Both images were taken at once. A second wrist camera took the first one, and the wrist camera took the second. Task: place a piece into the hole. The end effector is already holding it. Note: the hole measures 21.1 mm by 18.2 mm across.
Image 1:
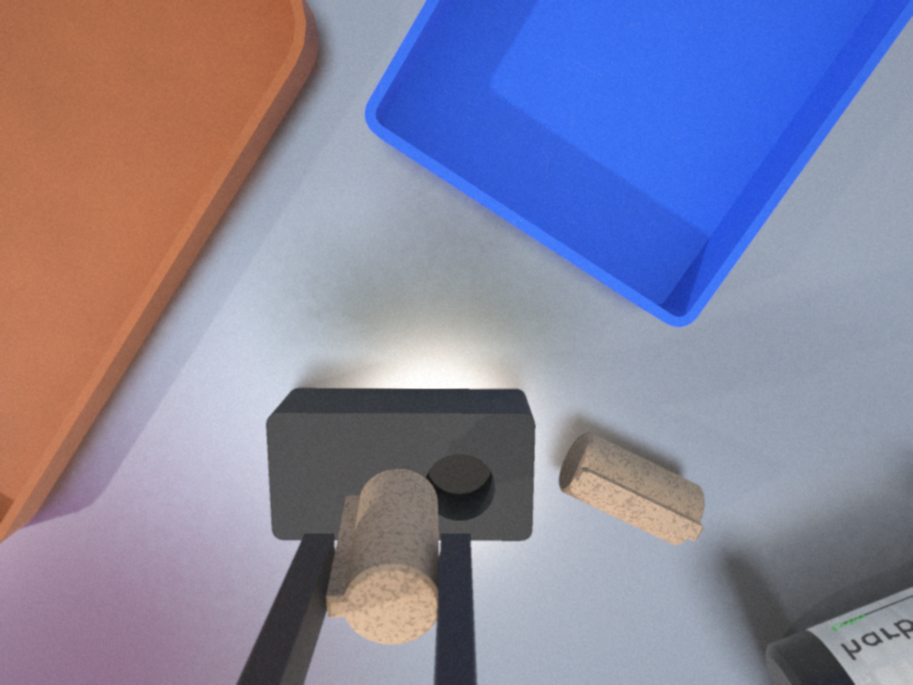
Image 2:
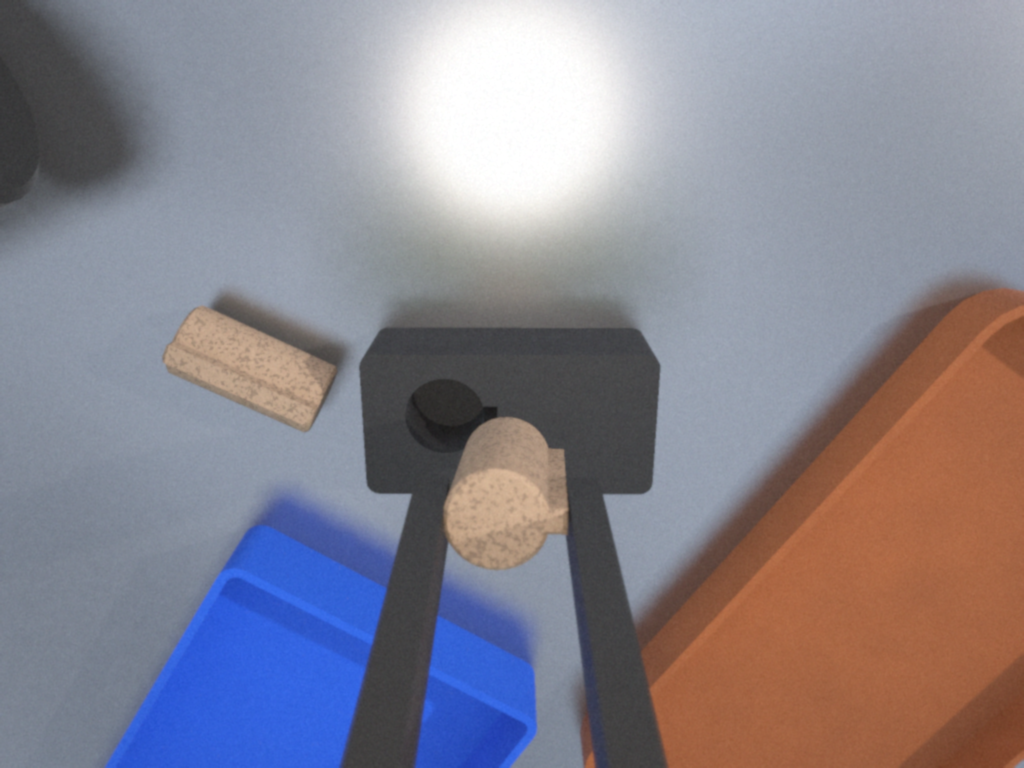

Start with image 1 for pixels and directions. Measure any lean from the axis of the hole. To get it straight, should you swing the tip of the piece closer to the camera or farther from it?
farther
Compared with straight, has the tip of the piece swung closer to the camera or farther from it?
closer
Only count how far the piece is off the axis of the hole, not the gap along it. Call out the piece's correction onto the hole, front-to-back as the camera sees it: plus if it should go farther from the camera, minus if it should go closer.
+2 mm
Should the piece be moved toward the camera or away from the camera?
away from the camera
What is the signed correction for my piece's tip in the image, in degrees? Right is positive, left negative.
3°
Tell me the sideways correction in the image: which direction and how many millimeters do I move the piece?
Right, 14 mm
